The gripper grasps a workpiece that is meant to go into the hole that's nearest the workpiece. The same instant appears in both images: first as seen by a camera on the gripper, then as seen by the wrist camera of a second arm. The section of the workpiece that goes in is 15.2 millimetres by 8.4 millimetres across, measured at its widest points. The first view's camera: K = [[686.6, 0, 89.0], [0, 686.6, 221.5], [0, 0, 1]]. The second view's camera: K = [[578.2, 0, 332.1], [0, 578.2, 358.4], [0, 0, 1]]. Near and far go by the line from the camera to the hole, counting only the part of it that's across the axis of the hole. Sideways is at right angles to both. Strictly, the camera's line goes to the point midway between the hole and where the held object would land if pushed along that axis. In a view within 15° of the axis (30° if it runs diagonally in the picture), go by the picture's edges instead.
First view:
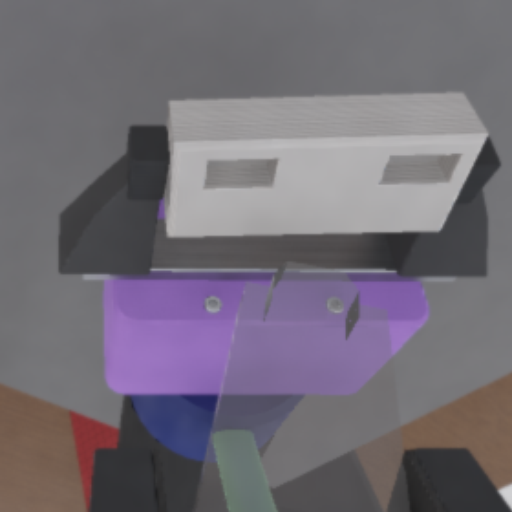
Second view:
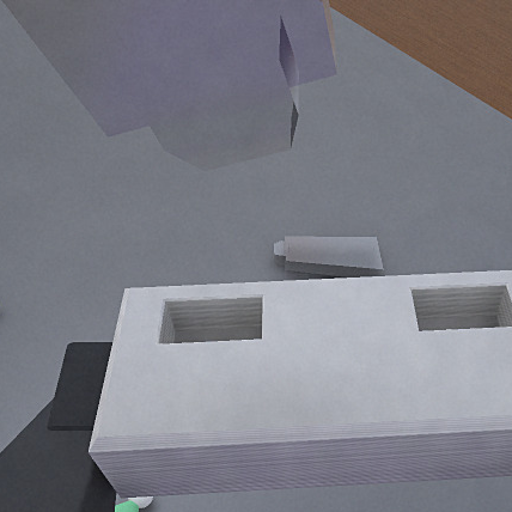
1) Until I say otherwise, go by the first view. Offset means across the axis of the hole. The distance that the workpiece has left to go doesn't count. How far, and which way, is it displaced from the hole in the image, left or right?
8.9 mm right
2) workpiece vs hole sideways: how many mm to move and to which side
8.9 mm, left
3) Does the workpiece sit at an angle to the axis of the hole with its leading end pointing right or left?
Right
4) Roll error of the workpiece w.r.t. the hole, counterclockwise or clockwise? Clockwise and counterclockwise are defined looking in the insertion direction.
Clockwise
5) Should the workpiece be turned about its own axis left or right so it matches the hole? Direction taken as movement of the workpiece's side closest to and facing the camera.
Left
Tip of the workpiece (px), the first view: (312, 275)
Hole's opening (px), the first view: (240, 175)
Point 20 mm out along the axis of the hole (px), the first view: (255, 242)
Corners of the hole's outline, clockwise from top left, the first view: (207, 161), (279, 159), (272, 188), (204, 190)
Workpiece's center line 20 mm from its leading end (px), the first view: (306, 366)
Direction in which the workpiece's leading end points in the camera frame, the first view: [0.25, -0.75, 0.62]
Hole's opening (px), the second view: (211, 318)
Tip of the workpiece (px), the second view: (248, 144)
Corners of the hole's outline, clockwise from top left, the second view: (164, 300), (262, 295), (261, 337), (157, 342)
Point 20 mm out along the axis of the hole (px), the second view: (184, 213)
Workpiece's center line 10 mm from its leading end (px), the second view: (211, 62)
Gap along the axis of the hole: 29.0 mm
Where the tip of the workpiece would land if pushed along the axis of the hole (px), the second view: (271, 313)
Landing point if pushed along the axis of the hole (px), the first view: (283, 172)
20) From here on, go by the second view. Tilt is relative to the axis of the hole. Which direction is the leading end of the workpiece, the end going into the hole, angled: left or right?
right
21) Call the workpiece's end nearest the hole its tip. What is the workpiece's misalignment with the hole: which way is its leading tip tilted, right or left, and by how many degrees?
Right, 15 degrees
